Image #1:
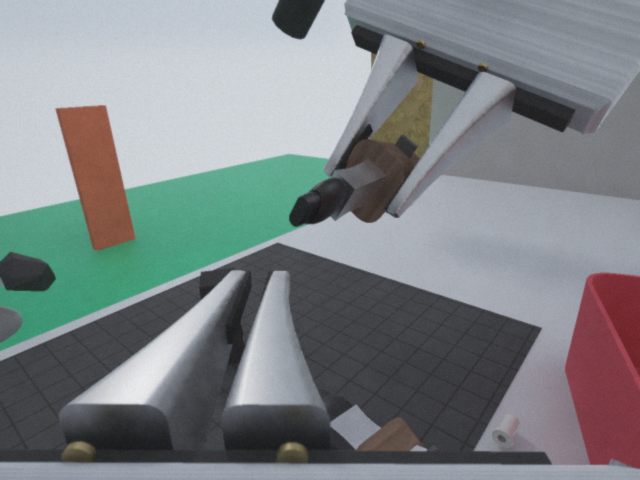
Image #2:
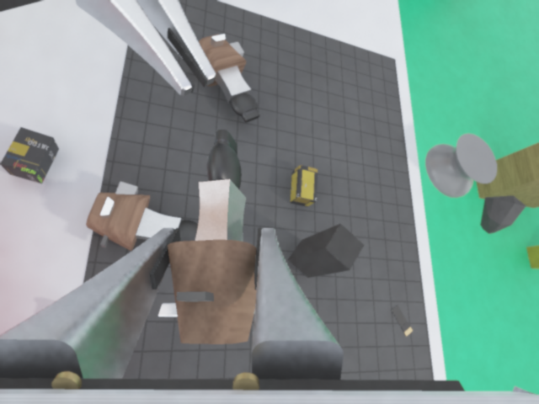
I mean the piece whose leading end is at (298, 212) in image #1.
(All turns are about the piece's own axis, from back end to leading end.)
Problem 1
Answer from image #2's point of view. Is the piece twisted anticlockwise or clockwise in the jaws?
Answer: Anticlockwise
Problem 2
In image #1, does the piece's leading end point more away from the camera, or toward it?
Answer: Toward
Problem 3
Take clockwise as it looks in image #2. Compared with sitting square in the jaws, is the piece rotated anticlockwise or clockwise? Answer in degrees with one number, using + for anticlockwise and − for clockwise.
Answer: 14
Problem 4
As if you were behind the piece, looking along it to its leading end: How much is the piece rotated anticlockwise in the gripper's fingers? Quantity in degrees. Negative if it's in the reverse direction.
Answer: 14
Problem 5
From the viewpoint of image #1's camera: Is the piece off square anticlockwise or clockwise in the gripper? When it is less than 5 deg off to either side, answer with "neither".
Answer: Clockwise
